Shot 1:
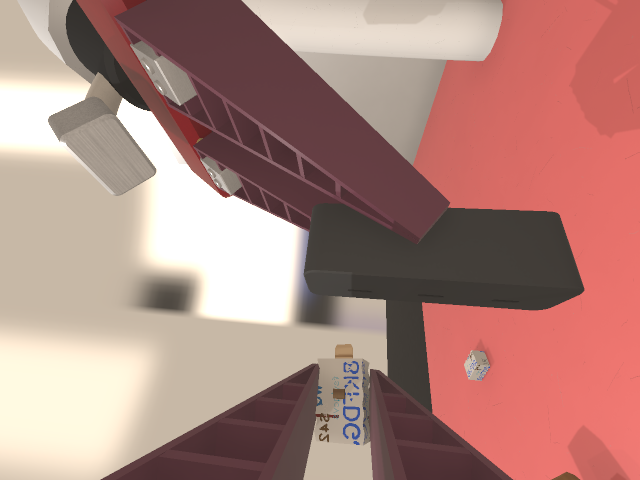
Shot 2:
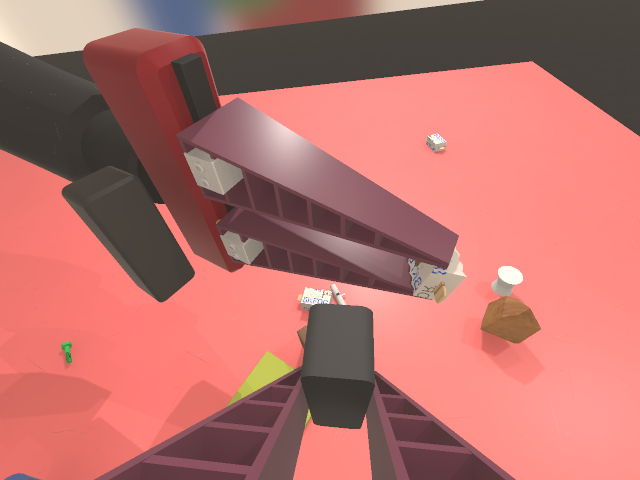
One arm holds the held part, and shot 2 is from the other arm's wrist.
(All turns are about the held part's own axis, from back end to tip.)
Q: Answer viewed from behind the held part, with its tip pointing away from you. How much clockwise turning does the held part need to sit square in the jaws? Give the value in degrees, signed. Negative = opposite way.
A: +14
